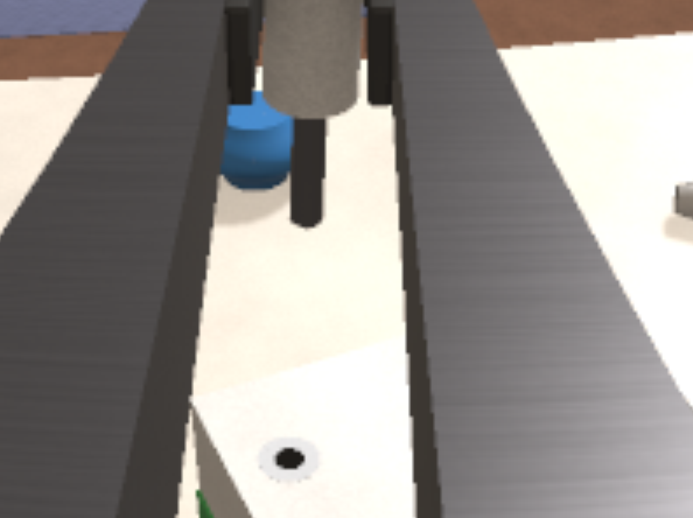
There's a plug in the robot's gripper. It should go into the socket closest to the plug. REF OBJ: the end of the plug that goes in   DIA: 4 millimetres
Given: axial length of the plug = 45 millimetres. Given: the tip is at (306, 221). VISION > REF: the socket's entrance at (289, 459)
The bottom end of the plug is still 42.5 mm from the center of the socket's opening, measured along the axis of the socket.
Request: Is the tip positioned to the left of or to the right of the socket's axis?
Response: right
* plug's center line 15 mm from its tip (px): (309, 116)
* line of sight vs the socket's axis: 43°
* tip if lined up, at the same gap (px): (280, 220)
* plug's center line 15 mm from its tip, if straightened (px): (304, 116)
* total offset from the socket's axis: 3.1 mm
